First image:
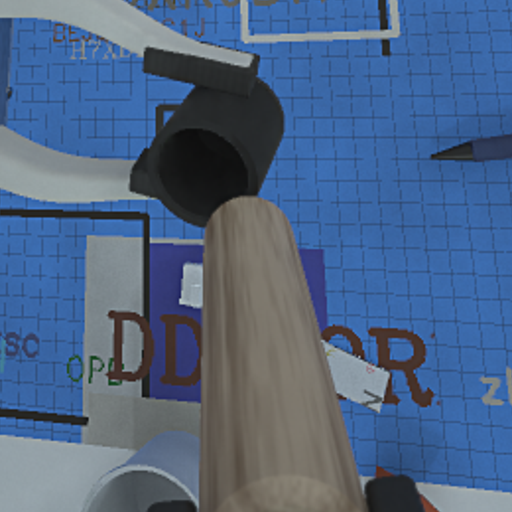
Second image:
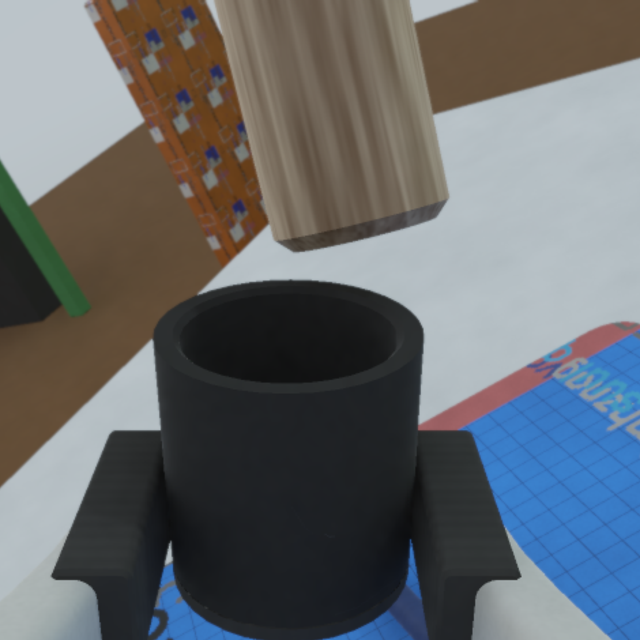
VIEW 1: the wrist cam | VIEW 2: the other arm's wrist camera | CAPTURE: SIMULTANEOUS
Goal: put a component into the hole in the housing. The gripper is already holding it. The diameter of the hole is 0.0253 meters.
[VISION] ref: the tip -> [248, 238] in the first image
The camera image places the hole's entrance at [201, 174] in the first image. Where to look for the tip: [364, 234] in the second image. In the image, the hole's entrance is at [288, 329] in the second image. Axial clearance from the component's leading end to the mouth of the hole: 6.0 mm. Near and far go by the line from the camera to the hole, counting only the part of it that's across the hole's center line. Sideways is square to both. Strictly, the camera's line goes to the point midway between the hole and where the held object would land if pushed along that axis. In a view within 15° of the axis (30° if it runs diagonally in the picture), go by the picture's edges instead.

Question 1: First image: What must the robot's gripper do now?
Swing the component's rear end 11° left and 18° away from the camera, pivoting on its tip. Shift the component 0.018 m left and 0.005 m towards the camera. Then guide it straight in.
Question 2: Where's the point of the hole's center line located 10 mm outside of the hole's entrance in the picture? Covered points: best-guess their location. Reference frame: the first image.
[188, 195]
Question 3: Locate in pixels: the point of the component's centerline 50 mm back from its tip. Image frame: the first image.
[264, 366]
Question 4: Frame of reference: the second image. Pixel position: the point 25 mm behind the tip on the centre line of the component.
[318, 30]
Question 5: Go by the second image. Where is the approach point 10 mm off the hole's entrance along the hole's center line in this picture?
[287, 247]
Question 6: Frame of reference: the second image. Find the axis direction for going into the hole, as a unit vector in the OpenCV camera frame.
[0.00, 0.87, 0.50]
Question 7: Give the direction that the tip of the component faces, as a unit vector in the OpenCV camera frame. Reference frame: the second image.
[0.24, 0.94, 0.23]
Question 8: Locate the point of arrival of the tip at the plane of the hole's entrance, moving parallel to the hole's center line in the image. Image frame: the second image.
[362, 278]
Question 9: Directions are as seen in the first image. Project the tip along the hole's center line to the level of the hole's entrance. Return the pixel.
[254, 224]
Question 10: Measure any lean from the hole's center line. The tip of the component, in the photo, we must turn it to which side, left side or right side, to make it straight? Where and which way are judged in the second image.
left
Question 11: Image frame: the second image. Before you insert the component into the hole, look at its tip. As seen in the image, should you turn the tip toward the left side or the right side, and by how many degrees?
The left side, 14 degrees
